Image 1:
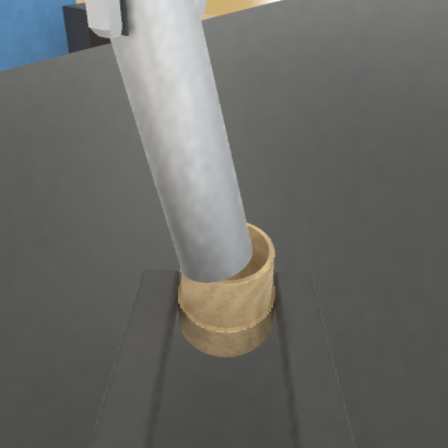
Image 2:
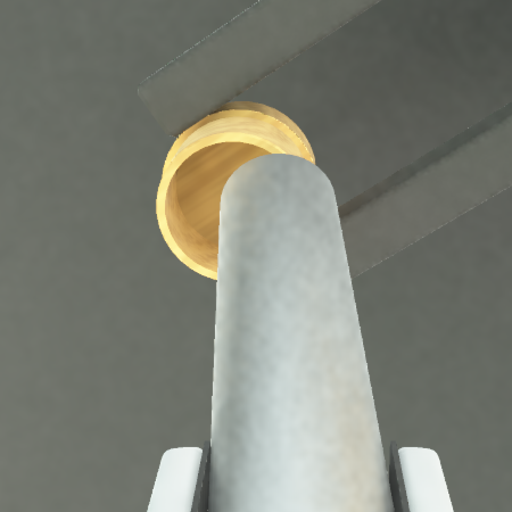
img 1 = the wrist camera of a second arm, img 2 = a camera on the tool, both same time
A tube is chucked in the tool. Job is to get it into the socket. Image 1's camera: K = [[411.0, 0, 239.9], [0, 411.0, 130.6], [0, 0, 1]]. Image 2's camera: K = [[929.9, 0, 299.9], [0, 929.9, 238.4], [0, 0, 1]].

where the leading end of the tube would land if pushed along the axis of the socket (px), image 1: [216, 267]

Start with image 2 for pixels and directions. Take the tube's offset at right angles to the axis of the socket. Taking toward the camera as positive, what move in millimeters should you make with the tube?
-3.5 mm

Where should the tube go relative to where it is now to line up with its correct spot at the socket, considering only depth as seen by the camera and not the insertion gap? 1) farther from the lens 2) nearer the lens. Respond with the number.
1
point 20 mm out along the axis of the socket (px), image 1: [228, 197]
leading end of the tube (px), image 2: [278, 206]
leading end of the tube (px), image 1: [216, 256]
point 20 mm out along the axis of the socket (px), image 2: [225, 239]
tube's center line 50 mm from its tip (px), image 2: [290, 370]

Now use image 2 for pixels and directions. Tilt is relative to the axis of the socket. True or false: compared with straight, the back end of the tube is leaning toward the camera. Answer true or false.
false

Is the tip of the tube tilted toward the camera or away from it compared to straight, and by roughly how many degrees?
Toward the camera, 13°
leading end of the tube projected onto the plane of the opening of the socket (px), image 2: [278, 200]
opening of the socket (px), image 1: [227, 248]
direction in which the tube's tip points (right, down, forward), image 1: [0.19, 0.91, 0.36]

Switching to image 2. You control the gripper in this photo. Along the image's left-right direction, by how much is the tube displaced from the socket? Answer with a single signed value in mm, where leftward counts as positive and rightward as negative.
-8.3 mm

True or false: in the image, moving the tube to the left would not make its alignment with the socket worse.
True
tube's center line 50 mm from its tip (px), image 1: [174, 99]
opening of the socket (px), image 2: [233, 209]
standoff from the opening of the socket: 4.5 mm
